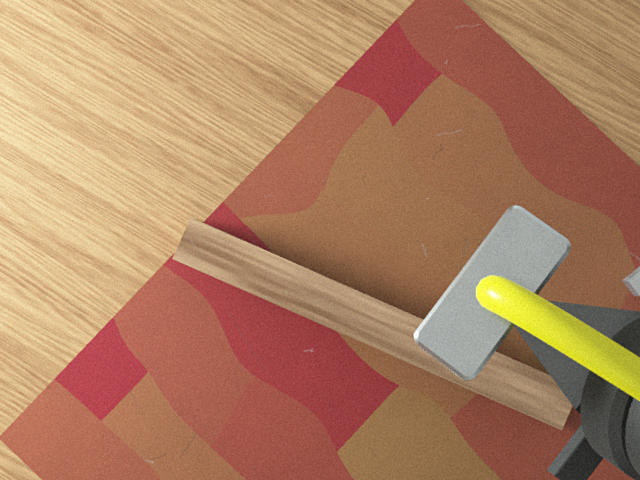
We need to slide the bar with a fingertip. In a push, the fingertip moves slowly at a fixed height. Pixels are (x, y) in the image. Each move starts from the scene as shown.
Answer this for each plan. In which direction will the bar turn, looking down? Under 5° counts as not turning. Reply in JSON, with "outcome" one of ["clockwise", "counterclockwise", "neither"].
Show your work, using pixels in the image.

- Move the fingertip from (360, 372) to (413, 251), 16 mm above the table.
Center of mass: (374, 322)
Looking along the push, its line passes 5 mm right of the center of mass.
Pushing on the right turns it counterclockwise.
Answer: {"outcome": "counterclockwise"}

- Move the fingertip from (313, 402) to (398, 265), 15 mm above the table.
Center of mass: (374, 322)
Looking along the push, its line passes 5 mm left of the center of mass.
Pushing on the left turns it clockwise.
Answer: {"outcome": "clockwise"}

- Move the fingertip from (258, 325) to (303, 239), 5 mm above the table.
Center of mass: (374, 322)
Looking along the push, its line passes 61 mm left of the center of mass.
Pushing on the left turns it clockwise.
Answer: {"outcome": "clockwise"}

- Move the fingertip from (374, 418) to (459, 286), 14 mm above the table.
Center of mass: (374, 322)
Looking along the push, its line passes 32 mm right of the center of mass.
Pushing on the right turns it counterclockwise.
Answer: {"outcome": "counterclockwise"}

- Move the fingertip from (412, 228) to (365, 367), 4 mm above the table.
Center of mass: (374, 322)
Looking along the push, its line passes 5 mm left of the center of mass.
Pushing on the left turns it clockwise.
Answer: {"outcome": "clockwise"}
